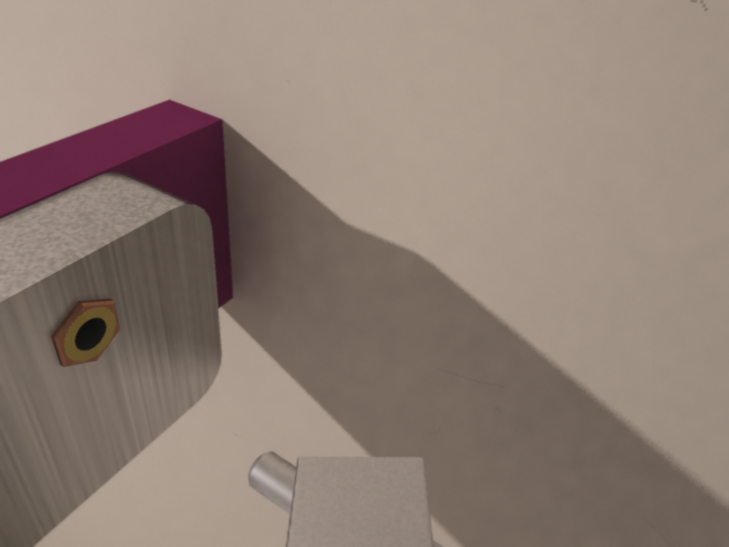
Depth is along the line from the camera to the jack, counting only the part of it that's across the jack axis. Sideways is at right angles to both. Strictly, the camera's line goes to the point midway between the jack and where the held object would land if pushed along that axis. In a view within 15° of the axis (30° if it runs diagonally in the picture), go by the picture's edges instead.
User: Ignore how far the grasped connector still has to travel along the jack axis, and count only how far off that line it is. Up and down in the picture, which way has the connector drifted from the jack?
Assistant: Down
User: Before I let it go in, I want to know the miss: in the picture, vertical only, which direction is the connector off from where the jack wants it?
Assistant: Down
